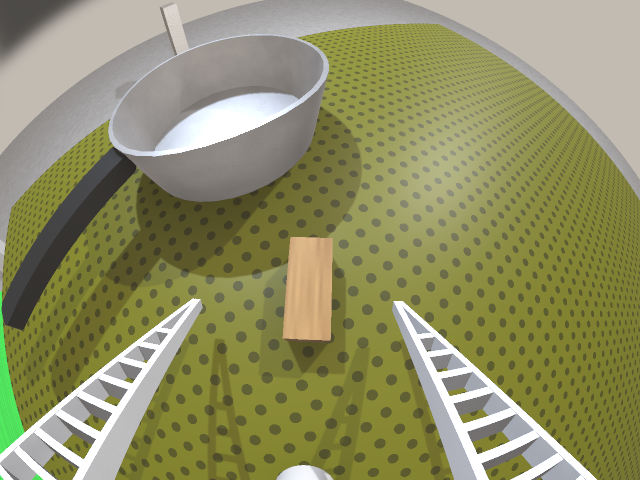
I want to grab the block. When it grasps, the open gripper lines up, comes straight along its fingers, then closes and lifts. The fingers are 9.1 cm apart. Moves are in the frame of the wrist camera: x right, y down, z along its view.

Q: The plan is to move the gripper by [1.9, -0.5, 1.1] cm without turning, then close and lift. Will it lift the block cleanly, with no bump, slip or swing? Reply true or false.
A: true

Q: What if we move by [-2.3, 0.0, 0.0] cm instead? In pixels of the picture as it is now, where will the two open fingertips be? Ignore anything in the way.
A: [163, 299] and [343, 307]
